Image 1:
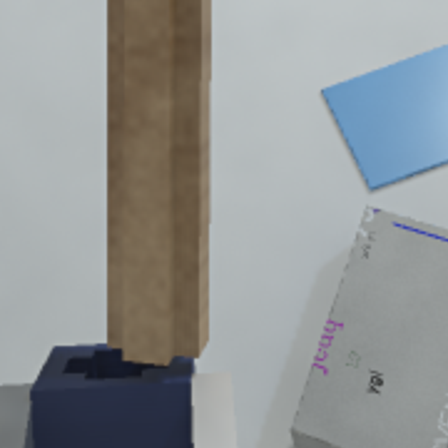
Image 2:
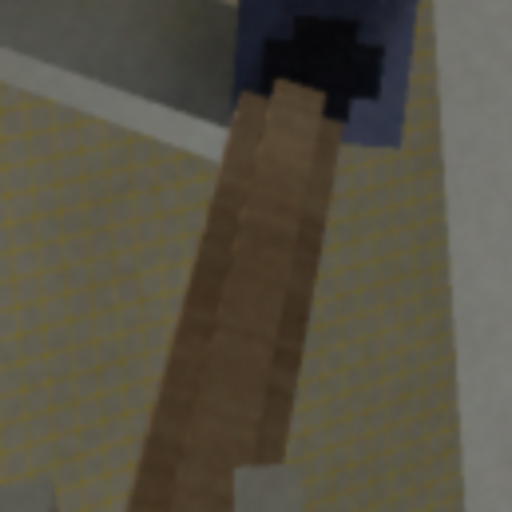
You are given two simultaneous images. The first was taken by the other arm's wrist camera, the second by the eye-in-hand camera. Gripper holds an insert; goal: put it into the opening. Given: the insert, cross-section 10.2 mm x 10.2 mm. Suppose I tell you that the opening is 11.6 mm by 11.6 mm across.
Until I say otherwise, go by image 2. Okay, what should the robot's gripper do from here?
Swing the insert's tail end 8° to the right and 4° nearer to the camera, pivoting on its tip. Twist it 13° anticlockwise, as seen from its tail end. Move the insert 3.6 mm to the right and 4.7 mm nearer to the camera. Then slide it straight in.
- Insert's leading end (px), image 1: (158, 344)
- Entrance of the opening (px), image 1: (116, 362)
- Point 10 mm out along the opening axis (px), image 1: (110, 272)
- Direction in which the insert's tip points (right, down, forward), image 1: [0.00, 1.00, 0.07]
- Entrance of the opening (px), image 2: (322, 69)
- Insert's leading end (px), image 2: (285, 126)
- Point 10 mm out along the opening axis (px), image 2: (323, 127)
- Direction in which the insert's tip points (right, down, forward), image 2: [0.16, -0.49, 0.86]
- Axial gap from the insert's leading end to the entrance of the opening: 2.6 mm
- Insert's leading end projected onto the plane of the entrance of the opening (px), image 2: (285, 111)
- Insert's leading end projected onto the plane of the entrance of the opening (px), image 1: (159, 368)
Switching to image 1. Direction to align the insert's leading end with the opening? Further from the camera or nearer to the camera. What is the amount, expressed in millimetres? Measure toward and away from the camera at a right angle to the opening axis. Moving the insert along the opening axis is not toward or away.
3.6 mm further
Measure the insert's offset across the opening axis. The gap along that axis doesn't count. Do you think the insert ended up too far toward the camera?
Yes
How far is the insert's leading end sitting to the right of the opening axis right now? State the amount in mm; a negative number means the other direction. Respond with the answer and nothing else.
4.7
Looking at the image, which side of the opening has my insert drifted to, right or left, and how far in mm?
Right, 4.7 mm
